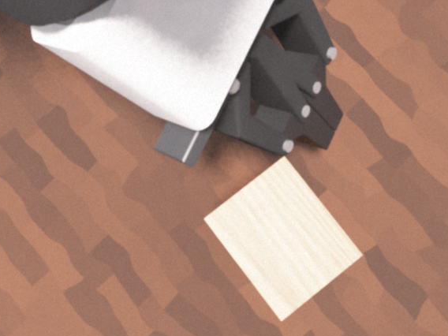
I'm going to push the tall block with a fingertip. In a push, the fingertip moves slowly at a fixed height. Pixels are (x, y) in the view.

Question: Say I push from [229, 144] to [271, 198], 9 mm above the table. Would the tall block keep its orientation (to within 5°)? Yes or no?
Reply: No
